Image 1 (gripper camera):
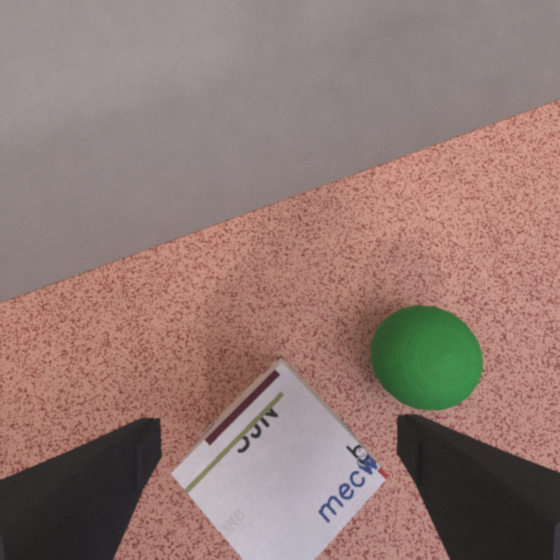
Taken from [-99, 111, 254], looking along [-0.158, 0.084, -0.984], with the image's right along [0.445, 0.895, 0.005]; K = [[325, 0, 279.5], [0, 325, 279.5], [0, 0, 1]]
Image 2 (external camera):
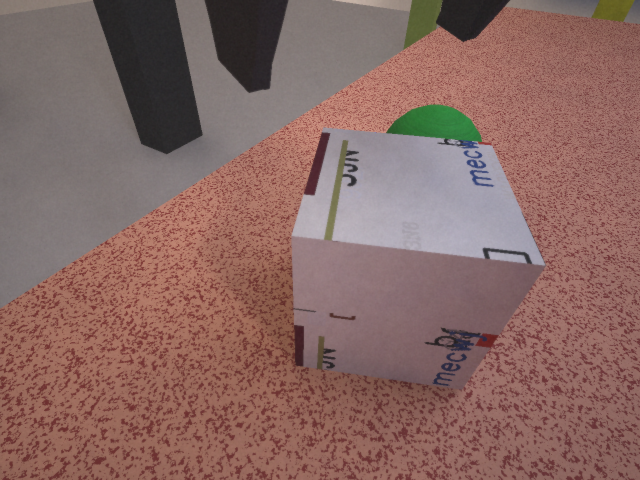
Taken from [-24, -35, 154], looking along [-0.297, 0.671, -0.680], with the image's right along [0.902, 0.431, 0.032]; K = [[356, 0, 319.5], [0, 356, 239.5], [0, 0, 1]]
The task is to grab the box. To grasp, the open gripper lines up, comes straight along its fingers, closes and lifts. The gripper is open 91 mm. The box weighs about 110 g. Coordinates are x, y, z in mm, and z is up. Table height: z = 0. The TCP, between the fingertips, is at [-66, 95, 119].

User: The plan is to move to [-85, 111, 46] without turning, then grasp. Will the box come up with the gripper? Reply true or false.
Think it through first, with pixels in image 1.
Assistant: Open fingertips: [215, 360] and [361, 358]
Their height above the table: 46 mm
Way in: clear.
The fingers overlap it by 38 mm from their tips.
They meet a corner or a slope.
That's too steep for friction to hold.
Answer: false
